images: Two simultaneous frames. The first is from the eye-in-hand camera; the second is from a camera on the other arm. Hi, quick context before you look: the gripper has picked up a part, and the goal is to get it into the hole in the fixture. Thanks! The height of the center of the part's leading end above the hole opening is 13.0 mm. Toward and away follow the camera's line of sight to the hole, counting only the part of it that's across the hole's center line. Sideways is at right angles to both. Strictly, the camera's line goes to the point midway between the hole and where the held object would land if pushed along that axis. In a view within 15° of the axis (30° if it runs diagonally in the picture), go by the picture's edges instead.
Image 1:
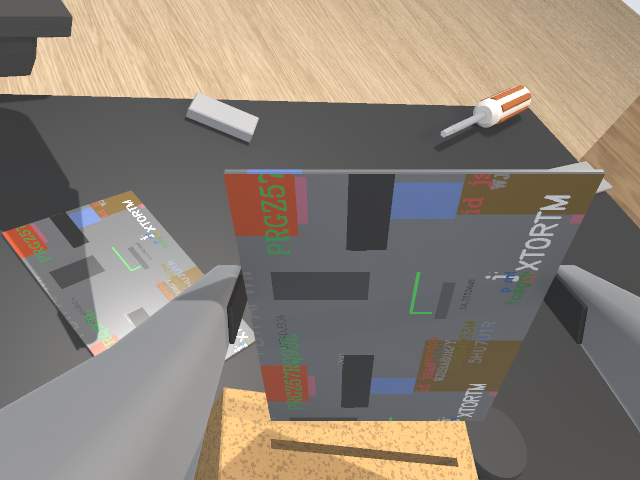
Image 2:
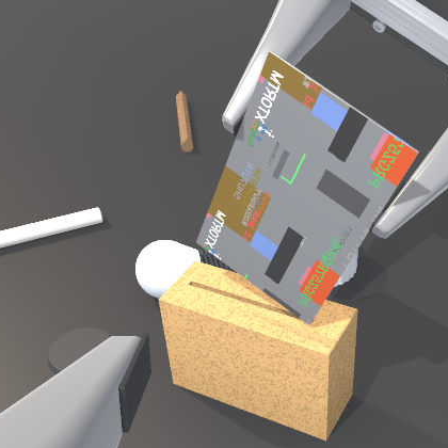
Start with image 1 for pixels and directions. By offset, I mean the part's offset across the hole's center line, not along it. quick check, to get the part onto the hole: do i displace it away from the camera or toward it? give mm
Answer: away from the camera, 1 mm
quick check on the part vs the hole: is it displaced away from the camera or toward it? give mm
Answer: toward the camera, 1 mm
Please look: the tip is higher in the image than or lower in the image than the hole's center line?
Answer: higher
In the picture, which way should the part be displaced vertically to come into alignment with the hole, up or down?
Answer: Down
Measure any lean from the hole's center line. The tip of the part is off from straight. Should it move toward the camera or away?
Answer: toward
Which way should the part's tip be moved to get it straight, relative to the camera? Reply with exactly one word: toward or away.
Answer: toward
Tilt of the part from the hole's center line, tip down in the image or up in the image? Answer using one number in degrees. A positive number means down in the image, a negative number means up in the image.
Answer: 13.6
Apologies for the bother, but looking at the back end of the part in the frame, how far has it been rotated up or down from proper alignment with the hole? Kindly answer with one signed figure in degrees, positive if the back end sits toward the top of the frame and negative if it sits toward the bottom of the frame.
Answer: +13.6°
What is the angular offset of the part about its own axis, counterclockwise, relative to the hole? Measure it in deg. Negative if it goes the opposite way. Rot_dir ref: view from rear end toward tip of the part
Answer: -3.6
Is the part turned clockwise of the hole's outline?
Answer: Yes.
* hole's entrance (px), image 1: [369, 453]
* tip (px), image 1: [377, 419]
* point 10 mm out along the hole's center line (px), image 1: [386, 438]
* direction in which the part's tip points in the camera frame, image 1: [0.00, 0.64, 0.76]
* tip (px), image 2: [252, 283]
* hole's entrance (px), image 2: [249, 301]
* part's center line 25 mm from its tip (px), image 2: [274, 239]
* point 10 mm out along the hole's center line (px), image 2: [248, 281]
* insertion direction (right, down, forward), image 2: [0.02, 0.75, 0.66]
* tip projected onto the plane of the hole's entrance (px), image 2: [254, 308]
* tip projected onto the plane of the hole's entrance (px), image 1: [355, 440]
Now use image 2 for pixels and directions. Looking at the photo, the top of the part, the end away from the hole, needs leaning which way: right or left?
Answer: left
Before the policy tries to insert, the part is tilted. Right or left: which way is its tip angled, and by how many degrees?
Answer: Left, 20.4 degrees
